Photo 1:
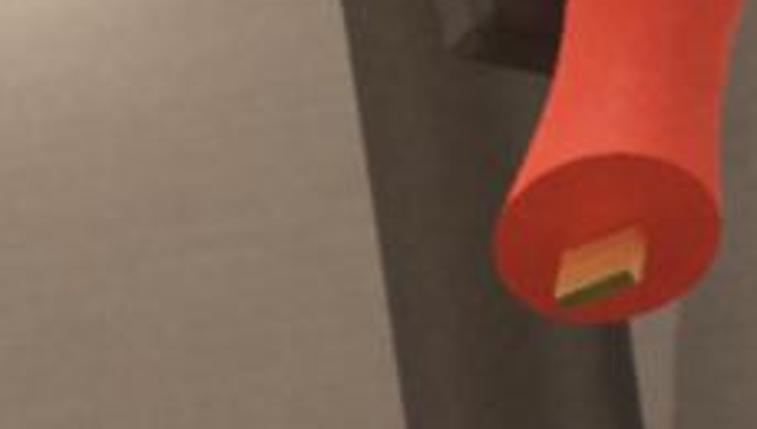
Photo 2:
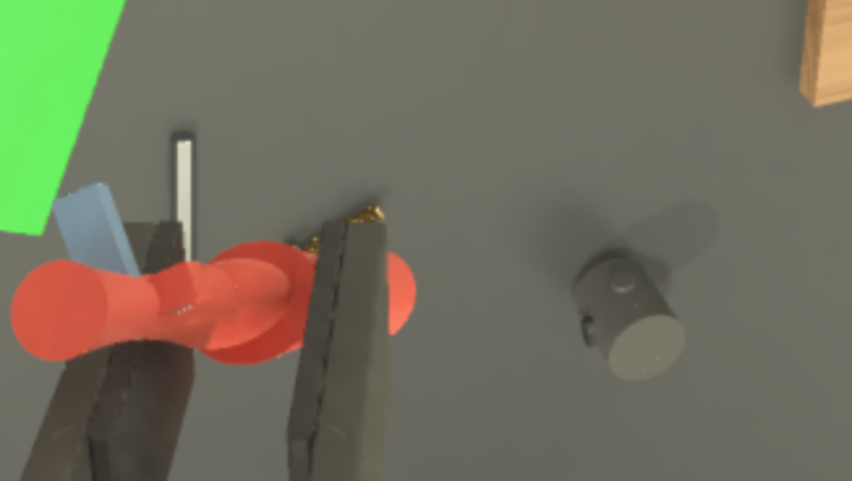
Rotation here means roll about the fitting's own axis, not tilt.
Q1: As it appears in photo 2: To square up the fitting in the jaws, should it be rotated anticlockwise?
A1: no
